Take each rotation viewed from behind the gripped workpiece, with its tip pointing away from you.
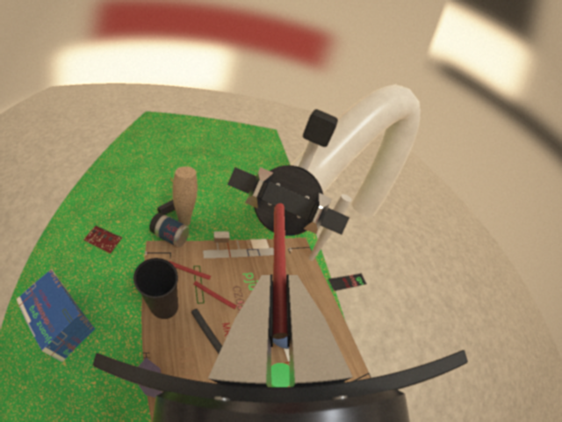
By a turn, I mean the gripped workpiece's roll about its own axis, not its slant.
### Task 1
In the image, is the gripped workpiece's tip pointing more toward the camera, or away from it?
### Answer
Away
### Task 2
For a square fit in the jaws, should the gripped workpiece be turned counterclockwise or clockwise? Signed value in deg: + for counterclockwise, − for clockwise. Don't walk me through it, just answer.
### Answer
+16
